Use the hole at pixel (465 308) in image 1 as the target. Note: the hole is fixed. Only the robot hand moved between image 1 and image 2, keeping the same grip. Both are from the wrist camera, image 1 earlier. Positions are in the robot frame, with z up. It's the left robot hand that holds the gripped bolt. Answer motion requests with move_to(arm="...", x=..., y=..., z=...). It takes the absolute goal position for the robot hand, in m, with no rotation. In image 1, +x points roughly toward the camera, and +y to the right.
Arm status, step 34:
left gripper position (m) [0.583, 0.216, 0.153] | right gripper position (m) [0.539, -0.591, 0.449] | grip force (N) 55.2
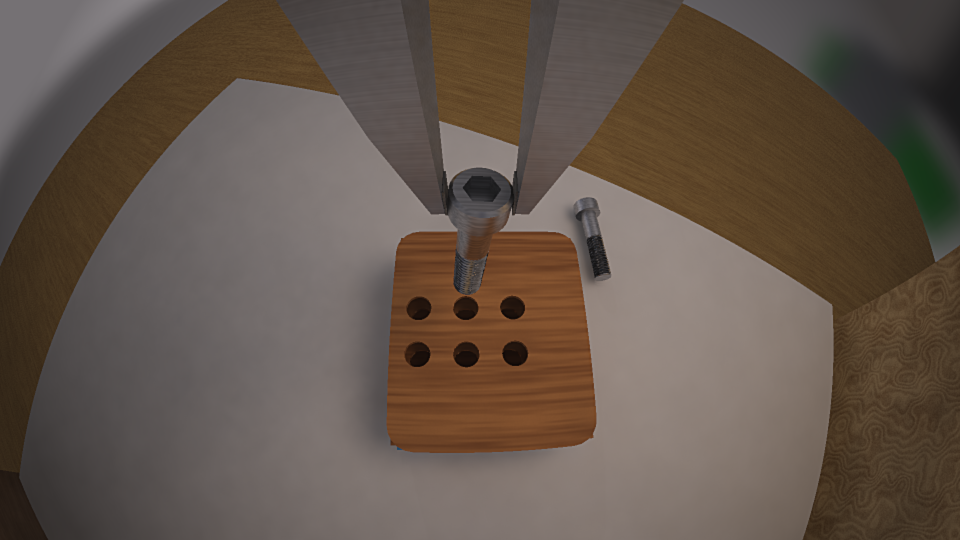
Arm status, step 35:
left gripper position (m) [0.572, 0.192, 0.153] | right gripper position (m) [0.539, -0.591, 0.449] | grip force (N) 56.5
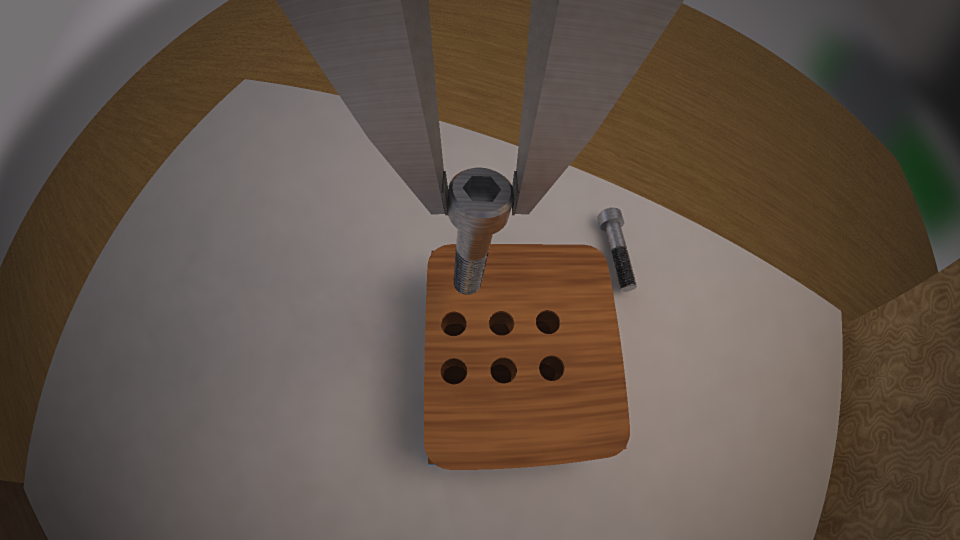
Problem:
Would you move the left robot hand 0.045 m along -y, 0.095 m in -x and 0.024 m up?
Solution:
move_to(arm="left", x=0.477, y=0.147, z=0.177)
